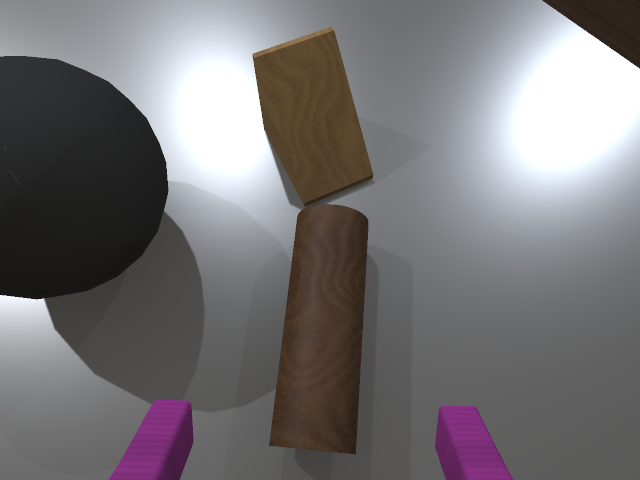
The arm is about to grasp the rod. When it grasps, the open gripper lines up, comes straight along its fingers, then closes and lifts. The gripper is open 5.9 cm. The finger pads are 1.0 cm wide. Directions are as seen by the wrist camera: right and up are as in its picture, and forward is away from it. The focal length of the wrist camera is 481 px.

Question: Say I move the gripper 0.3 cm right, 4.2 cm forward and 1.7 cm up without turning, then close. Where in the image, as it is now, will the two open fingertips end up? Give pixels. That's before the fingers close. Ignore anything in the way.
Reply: (235, 323) and (414, 327)

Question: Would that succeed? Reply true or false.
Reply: true

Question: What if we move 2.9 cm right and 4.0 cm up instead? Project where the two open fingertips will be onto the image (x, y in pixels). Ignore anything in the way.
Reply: (313, 257) and (556, 262)
